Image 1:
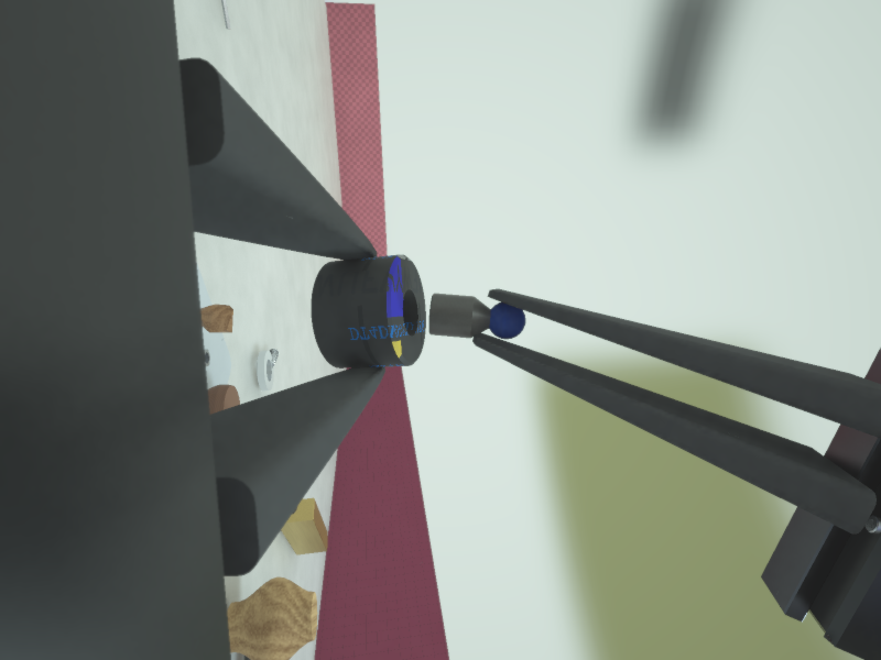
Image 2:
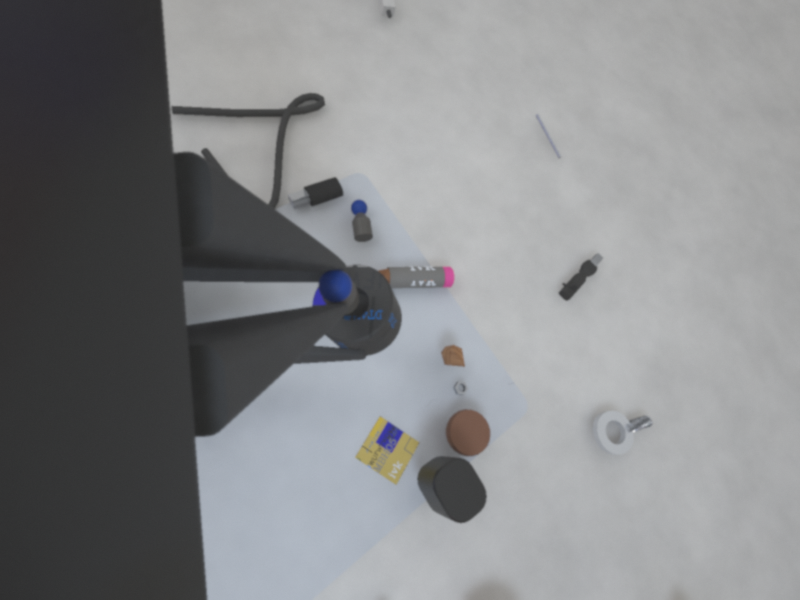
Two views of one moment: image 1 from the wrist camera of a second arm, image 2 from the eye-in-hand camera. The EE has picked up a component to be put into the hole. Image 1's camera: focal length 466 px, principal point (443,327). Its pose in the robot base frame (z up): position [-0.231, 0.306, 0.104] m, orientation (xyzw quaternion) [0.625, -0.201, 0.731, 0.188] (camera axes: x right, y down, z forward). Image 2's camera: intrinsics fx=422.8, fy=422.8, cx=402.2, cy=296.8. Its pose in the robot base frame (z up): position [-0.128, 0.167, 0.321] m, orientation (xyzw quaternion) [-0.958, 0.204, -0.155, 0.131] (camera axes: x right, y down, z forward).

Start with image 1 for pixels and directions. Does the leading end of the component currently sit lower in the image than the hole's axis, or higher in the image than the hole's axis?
Lower

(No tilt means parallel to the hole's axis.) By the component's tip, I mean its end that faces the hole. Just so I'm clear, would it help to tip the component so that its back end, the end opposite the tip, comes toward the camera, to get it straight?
Yes

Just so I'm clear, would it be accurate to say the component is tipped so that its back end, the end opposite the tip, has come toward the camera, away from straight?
No

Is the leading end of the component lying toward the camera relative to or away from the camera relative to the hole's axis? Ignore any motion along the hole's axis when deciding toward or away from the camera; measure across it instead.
Toward

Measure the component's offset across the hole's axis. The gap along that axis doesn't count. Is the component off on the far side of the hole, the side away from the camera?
No
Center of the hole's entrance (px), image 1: (410,312)
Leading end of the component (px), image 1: (431,313)
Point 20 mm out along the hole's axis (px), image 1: (461,309)
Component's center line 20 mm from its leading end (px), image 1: (484,318)
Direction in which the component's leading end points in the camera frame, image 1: [-0.99, -0.09, 0.07]
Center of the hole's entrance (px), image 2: (351,303)
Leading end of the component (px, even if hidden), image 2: (343,299)
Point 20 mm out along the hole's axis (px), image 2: (340,288)
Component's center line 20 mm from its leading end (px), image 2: (337,290)
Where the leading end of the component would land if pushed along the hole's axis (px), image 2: (347,305)
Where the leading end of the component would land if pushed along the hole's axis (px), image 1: (409,315)

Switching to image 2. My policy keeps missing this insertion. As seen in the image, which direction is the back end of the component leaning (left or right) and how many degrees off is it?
Right, 10 degrees
